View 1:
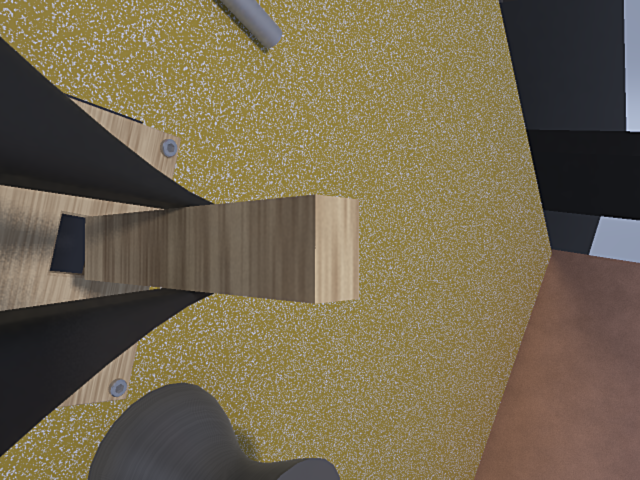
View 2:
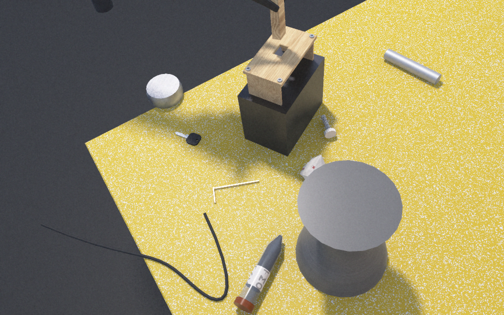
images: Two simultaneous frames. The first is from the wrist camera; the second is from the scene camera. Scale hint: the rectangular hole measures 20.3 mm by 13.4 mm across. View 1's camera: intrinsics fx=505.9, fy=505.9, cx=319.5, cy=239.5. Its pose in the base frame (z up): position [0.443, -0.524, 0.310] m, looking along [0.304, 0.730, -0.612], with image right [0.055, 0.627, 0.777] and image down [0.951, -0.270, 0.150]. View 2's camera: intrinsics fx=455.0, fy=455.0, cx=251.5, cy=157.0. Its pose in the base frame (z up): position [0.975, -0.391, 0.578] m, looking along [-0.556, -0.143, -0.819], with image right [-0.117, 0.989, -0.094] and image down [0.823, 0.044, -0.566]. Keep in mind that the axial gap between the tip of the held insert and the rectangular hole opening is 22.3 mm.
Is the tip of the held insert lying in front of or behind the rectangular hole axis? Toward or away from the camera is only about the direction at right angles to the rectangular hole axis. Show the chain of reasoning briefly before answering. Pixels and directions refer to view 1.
View 1: tip at (104, 248), rectangular hole at (76, 245)
View 2: tip at (279, 35), rectangular hole at (280, 49)
Let g be the gap along the axis, d the offset away from view 1's camera, and s the offset downward in view 1
s ≈ -2.1 mm
In view 1 it looks 7.9 mm out along the axis: 0.46 g + 0.89 d + 0.01 s = 7.9
In view 2 it looks 18.8 mm out along the axis: 0.74 g - 0.44 d - 0.51 s = 18.8
Solving: g = 22.4 mm, d = -2.7 mm
=> in front
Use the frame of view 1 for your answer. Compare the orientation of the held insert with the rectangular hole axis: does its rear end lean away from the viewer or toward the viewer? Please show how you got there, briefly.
Tip at (104, 248)
50 mm back along its center line: (193, 248)
If it were straight, that would be at (206, 279)
The difference has a component of 19.8 px toward the viewer
At about 3.11 px/mm, that's 19.8 / 3.11 = 6.4 mm
Its rear end leans asin(6.4 / 50) = 7° that way, so its tip points away from the viewer
=> toward
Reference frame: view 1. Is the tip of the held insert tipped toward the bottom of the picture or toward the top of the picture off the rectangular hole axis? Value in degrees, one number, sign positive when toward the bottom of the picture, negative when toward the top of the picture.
7
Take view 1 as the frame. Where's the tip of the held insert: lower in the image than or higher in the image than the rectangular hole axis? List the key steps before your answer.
Tip at (104, 248), rectangular hole at (76, 245)
Gap along the axis ≈ 22.3 mm
Pushed straight in, it lands at (71, 237)
Its miss has a component of 6.1 px toward the top of the picture
Scale that way ≈ 2.94 px/mm
Offset = 6.1 / 2.94 = 2.1 mm
=> higher
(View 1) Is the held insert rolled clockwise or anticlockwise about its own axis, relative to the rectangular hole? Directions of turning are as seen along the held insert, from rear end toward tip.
anticlockwise
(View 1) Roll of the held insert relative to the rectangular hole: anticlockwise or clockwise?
anticlockwise
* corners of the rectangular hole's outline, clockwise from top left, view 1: (63, 213), (100, 220), (88, 276), (50, 273)
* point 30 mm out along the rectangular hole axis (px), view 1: (122, 261)
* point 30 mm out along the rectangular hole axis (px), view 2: (279, 33)
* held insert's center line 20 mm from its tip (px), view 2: (278, 22)
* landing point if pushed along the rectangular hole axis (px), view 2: (279, 48)
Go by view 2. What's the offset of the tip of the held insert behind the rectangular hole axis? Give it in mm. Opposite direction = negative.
3.3
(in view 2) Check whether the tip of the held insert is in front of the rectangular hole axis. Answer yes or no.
no
